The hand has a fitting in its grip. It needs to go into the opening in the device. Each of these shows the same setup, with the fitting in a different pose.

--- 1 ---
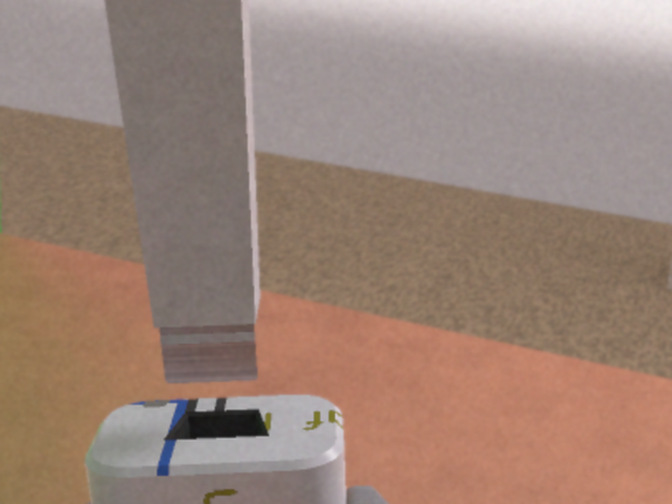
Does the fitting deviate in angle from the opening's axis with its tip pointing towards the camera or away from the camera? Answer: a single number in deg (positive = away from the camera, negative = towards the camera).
0

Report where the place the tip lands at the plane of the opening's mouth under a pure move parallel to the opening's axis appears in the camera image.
(219, 423)

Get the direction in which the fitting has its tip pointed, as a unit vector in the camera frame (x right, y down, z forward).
[0.03, 0.92, 0.39]

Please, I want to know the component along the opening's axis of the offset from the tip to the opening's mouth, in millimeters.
5.1

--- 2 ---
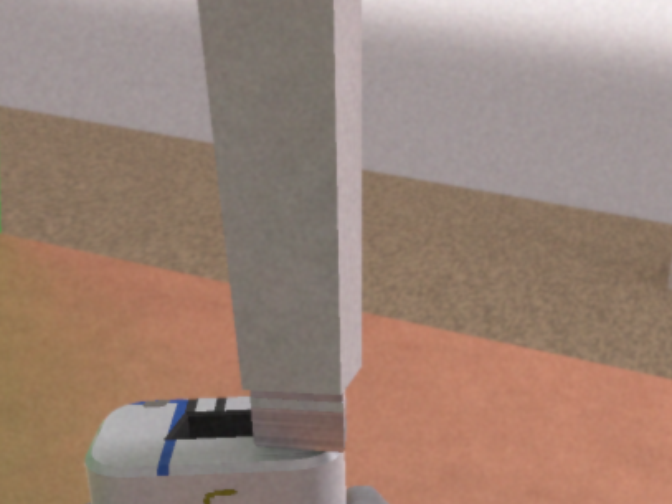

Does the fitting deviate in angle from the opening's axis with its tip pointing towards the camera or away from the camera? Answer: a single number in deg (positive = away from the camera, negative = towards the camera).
-4

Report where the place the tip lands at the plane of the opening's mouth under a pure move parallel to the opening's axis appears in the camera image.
(306, 442)

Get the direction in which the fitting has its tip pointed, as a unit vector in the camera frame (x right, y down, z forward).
[0.03, 0.94, 0.33]

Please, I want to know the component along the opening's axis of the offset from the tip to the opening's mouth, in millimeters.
0.3

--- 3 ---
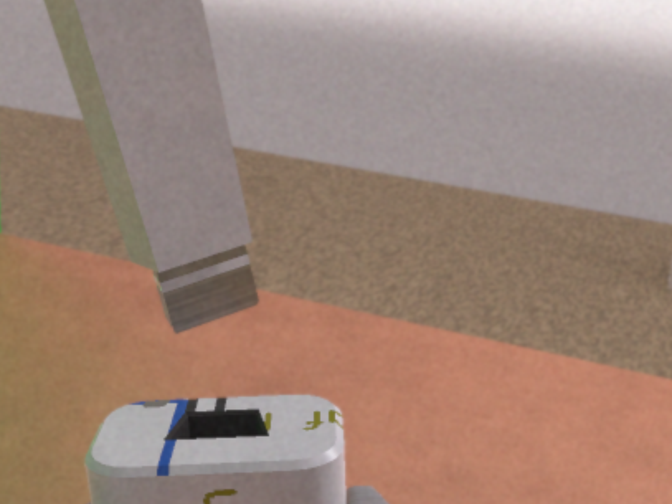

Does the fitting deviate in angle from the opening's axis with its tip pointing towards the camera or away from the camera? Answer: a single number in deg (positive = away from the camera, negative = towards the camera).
-3

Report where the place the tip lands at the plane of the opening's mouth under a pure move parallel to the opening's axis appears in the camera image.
(217, 424)

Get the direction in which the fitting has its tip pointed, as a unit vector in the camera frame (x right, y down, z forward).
[0.20, 0.91, 0.36]

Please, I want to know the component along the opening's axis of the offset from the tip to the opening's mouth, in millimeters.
10.5

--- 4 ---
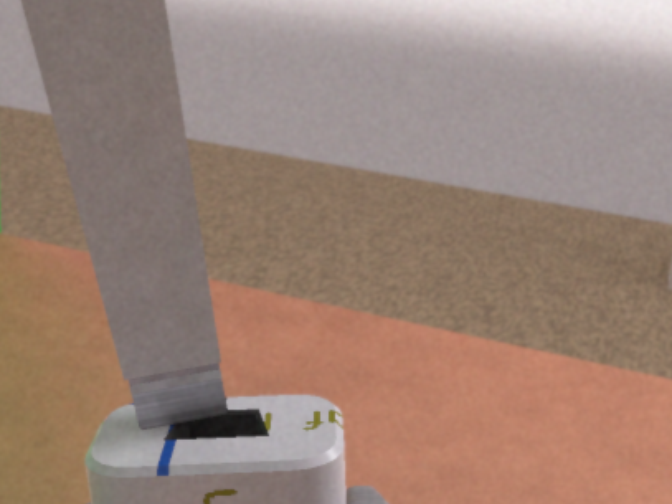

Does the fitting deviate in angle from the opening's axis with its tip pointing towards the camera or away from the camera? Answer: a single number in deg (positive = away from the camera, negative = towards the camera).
+1

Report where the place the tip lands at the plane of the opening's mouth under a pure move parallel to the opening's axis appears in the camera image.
(184, 416)

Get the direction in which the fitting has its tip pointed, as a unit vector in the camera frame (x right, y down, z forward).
[0.11, 0.90, 0.42]

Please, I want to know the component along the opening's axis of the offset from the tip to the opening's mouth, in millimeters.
0.5

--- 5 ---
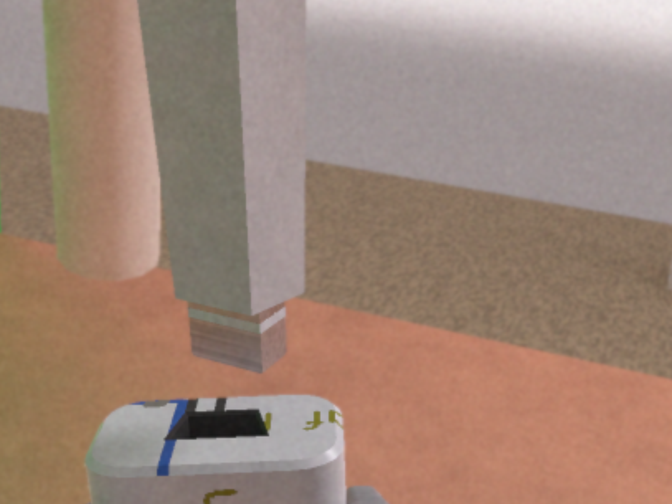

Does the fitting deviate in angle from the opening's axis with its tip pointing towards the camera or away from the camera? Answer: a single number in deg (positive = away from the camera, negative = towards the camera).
0

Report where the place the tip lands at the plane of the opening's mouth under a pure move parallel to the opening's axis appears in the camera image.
(249, 423)

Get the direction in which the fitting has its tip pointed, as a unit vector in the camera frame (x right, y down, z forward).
[0.01, 0.92, 0.39]

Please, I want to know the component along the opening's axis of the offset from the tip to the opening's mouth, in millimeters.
6.5
